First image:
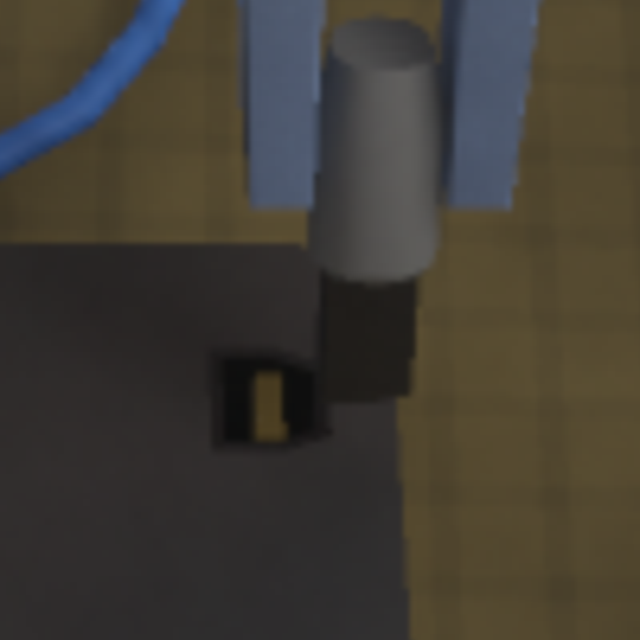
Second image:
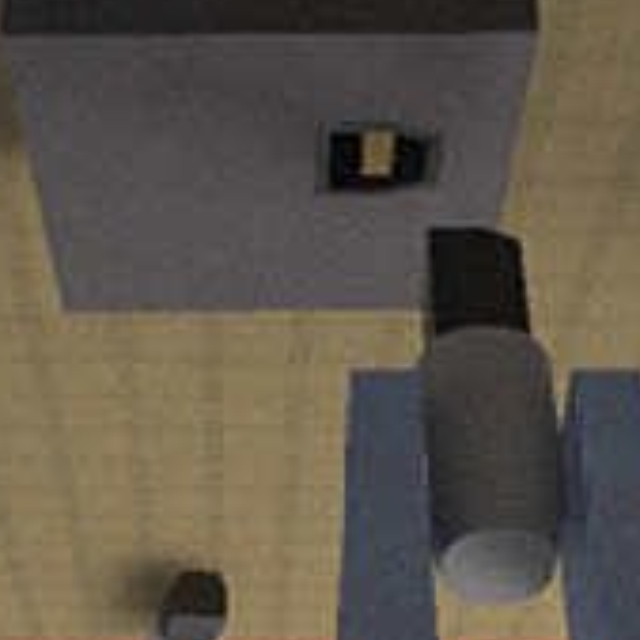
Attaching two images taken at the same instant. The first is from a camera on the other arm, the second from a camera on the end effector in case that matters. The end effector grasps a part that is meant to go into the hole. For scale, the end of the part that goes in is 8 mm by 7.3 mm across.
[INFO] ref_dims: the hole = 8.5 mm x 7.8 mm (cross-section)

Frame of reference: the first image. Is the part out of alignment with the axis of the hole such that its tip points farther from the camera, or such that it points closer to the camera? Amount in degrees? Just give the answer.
Closer, 18°
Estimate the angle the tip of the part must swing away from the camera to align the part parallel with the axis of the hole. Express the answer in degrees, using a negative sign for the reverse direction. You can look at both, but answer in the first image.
18
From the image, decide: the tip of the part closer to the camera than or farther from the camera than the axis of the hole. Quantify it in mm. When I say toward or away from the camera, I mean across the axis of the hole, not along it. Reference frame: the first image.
Closer, 2 mm
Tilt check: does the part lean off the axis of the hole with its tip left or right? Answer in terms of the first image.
Right
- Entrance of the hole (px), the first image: (269, 400)
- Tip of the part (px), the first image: (364, 377)
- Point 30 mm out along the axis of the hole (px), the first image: (290, 158)
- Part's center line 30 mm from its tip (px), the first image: (382, 46)
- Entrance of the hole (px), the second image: (378, 161)
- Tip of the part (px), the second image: (470, 264)
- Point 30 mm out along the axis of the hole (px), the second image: (389, 520)
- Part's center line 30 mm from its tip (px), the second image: (498, 565)
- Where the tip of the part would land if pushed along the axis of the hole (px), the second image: (466, 182)
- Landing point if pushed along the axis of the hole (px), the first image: (357, 432)
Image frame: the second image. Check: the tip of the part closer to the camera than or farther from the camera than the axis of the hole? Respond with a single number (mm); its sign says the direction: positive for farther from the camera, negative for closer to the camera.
4
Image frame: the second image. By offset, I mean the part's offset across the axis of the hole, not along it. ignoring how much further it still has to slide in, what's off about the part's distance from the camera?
it's too far
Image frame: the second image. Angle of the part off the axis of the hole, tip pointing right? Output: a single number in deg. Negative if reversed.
-1
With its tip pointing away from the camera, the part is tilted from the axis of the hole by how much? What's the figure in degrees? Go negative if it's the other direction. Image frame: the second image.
19
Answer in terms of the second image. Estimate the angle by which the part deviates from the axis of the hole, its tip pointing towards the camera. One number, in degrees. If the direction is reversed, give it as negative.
-19
